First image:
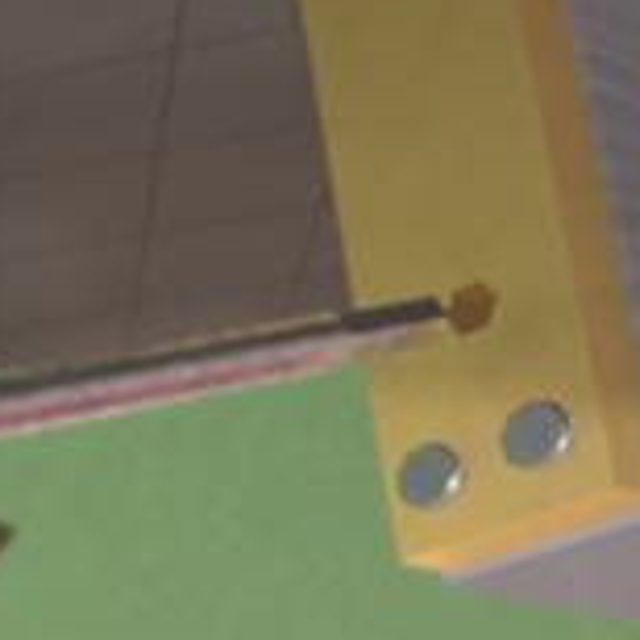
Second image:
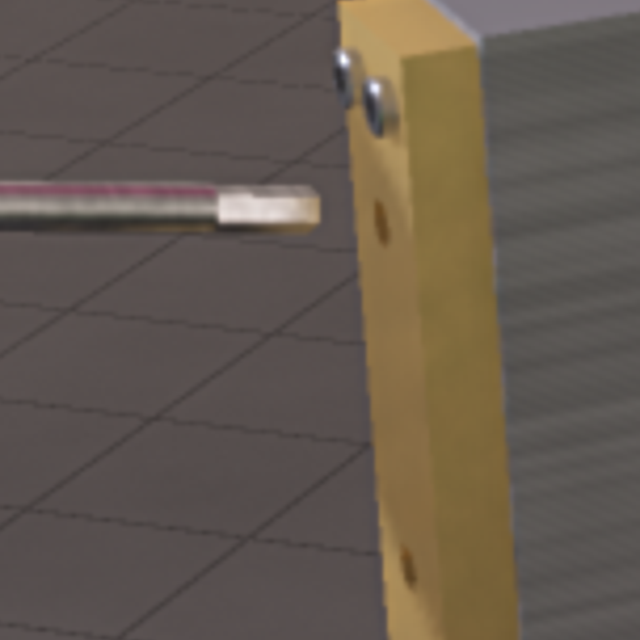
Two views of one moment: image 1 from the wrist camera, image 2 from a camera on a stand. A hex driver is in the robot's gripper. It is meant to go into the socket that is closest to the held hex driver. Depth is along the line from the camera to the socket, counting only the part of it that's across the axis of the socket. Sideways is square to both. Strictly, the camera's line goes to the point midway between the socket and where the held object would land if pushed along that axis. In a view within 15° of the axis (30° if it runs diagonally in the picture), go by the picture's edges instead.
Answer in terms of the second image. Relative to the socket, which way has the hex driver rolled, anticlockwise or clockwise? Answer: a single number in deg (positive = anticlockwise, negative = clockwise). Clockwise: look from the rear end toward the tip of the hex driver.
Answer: -13
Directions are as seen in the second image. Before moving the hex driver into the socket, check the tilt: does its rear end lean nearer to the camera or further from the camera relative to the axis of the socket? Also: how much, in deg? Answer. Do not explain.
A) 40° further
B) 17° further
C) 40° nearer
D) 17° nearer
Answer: D
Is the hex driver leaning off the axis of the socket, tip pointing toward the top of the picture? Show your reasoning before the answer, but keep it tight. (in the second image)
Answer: Tip at (311, 210)
20 mm back along its center line: (99, 207)
If it were straight, that would be at (78, 250)
The difference has a component of 37.9 px toward the top of the picture
At about 12.09 px/mm, that's 37.9 / 12.09 = 3.1 mm
Its rear end leans asin(3.1 / 20) = 9° that way, so its tip points toward the bottom of the picture
Answer: No
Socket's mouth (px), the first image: (470, 308)
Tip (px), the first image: (430, 321)
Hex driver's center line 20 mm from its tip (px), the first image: (225, 361)
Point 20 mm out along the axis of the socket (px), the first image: (302, 258)
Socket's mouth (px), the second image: (381, 224)
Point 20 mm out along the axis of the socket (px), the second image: (151, 264)
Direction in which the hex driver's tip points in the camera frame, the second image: [0.76, 0.02, 0.65]
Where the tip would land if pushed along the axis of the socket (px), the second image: (379, 198)
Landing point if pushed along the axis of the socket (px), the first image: (477, 335)
